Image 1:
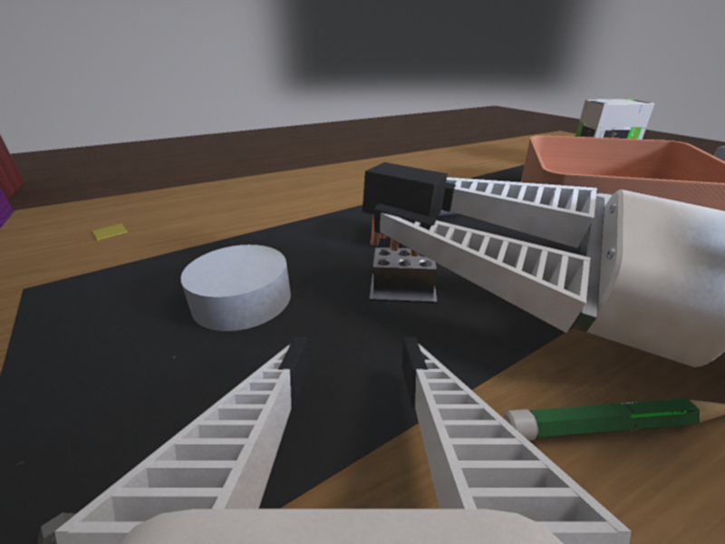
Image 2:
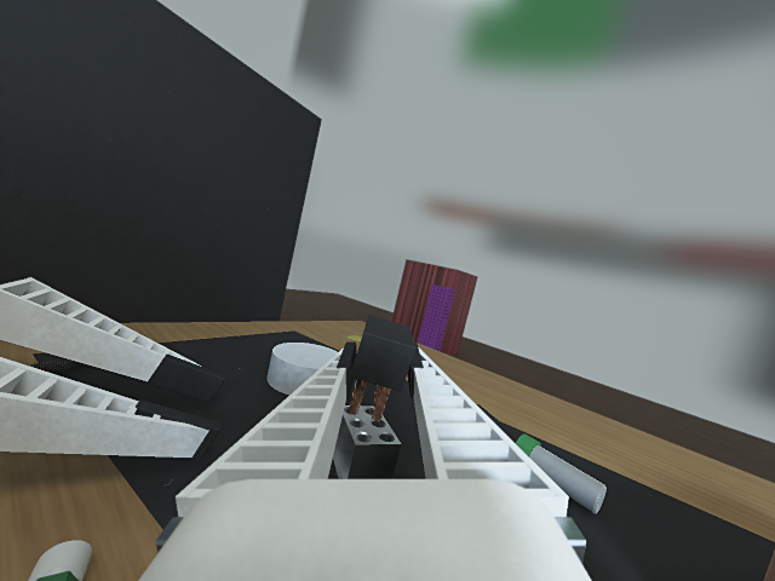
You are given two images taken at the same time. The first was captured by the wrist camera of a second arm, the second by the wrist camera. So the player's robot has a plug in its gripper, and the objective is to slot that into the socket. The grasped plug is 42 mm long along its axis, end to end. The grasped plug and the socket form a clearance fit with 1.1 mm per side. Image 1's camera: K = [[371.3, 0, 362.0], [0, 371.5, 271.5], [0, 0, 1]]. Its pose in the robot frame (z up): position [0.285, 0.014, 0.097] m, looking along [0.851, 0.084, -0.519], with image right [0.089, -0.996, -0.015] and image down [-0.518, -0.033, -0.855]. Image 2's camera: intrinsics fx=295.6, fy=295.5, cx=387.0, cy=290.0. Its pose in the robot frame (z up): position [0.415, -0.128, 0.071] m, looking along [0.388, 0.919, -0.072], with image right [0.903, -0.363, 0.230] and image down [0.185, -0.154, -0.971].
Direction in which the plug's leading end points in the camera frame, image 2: [-0.29, 0.95, 0.13]
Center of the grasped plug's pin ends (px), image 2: (366, 402)
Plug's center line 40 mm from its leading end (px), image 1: (406, 176)

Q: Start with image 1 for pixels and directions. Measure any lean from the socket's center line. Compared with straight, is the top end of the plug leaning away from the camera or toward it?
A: Away

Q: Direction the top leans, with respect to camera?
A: Away from the camera.
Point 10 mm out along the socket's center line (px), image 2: (372, 405)
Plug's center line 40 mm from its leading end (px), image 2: (388, 333)

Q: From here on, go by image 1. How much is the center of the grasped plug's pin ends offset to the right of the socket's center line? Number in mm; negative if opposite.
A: -4

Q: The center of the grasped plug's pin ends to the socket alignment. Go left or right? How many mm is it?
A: Right, 4 mm
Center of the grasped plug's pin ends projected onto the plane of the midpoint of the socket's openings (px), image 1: (397, 258)
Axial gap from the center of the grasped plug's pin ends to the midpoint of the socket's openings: 9 mm
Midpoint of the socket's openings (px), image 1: (404, 257)

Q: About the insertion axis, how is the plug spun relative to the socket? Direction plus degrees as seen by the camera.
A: CW 21°
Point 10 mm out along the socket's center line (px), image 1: (405, 242)

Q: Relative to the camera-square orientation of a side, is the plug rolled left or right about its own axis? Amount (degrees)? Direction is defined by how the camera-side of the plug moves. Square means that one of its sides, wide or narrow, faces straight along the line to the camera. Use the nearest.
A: Left, 18°

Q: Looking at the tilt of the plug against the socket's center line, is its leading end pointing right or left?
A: Left
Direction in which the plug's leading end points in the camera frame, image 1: [-0.07, 0.87, 0.49]
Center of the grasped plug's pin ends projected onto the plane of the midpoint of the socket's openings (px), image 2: (362, 418)
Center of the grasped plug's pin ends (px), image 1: (397, 245)
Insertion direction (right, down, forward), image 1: [0.02, 0.85, 0.52]
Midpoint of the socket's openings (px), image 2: (367, 422)

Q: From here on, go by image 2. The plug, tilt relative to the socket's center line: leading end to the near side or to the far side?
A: Far side

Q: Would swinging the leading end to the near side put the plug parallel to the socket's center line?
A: Yes
